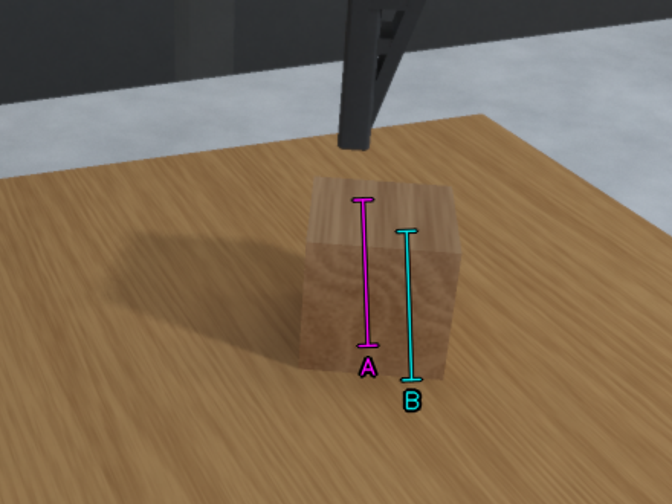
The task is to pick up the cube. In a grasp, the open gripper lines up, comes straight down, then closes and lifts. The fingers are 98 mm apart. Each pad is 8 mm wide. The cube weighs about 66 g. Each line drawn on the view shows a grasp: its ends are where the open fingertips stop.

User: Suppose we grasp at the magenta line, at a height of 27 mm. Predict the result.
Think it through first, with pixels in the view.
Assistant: Open fingertips: [368, 345] and [362, 199]
Way in: clear.
The fingers overlap it by 21 mm from their tips.
Width at the pads: 47 mm
Once gripped, the pads press on it head-on.
Weight: about 66 g
Center of mass: [376, 275], 4 mm horizontally from the middle of where it's gripped
The pads can hold that.
Answer: It's held firmly, and lifts cleanly.
